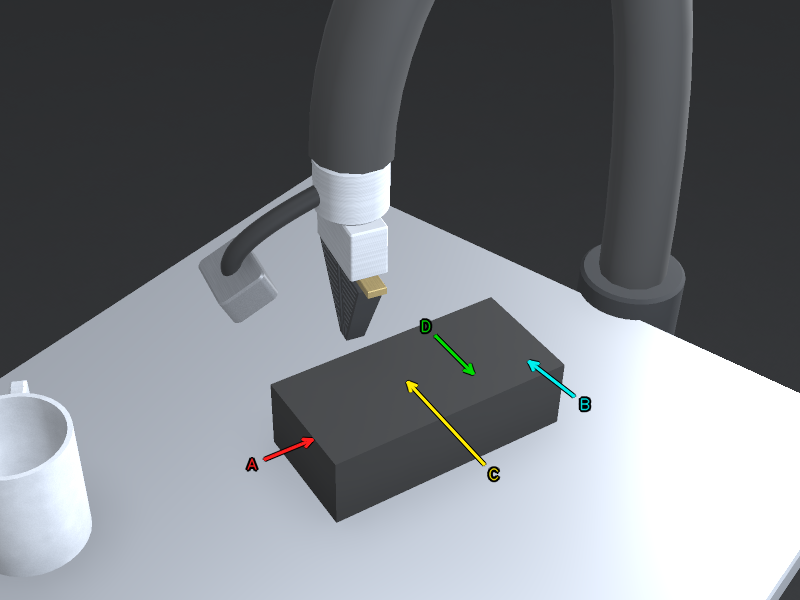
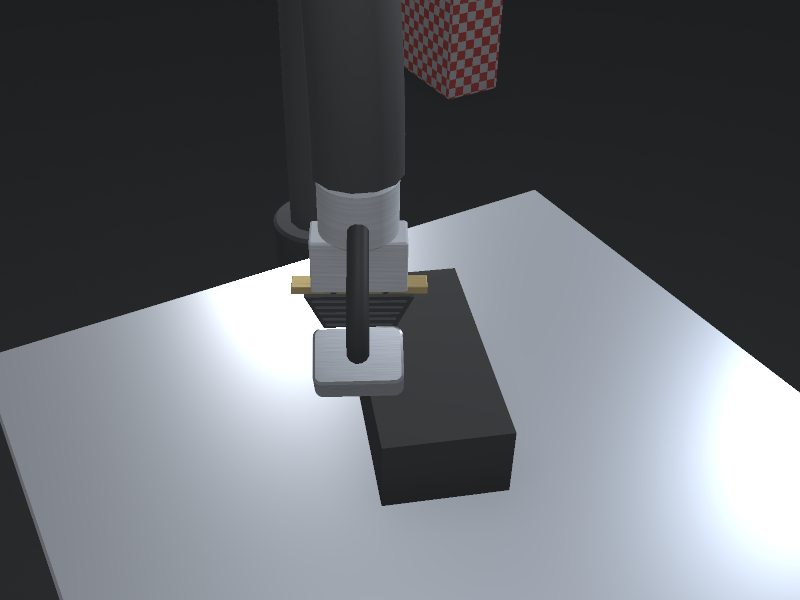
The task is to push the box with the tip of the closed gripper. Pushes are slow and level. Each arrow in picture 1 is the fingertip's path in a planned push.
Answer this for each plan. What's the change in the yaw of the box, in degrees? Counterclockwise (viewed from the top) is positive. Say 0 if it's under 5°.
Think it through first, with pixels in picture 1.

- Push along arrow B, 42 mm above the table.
Center of mass: (418, 403)
Path: (573, 396) to (529, 361)
Looking along the push, its line passes 87 mm right of the center of mass.
Pushing on the right turns it counterclockwise.
Answer: 17
